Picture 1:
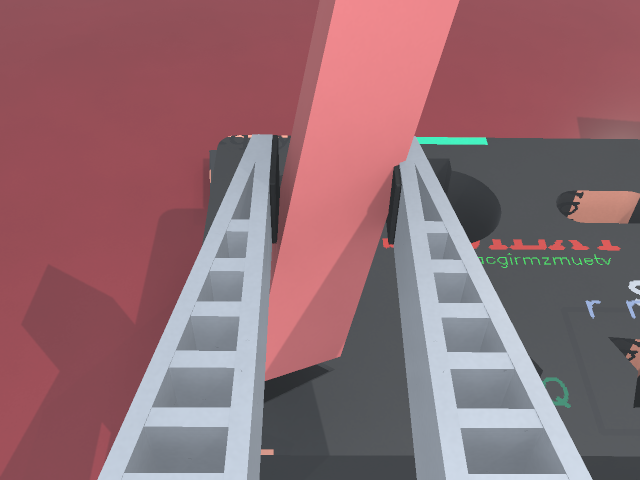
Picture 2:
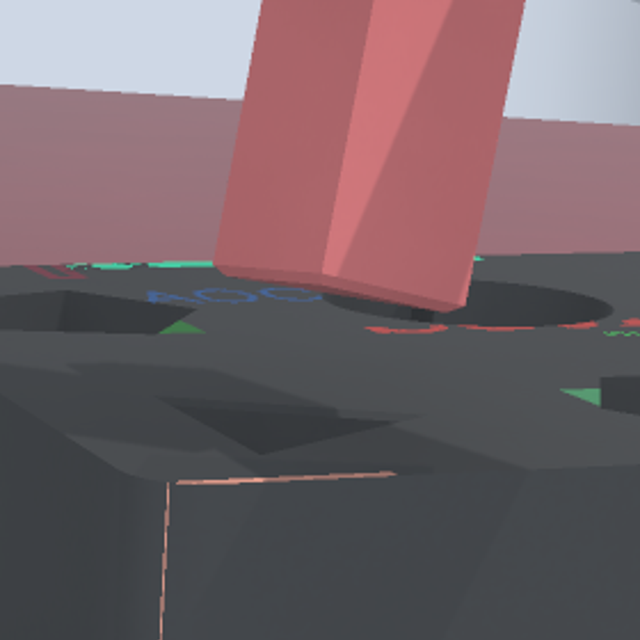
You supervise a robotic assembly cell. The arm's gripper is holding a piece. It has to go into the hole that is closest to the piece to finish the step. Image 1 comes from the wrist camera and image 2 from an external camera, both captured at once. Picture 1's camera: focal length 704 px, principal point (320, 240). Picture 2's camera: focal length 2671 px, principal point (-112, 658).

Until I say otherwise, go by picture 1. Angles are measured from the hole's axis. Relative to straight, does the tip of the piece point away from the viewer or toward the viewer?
toward
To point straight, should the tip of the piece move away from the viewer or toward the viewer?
away
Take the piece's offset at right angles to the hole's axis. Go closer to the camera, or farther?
Farther.
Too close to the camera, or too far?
Too close.
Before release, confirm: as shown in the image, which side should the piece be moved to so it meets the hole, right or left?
Left
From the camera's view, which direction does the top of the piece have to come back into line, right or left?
Left
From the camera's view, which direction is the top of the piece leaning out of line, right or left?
Right
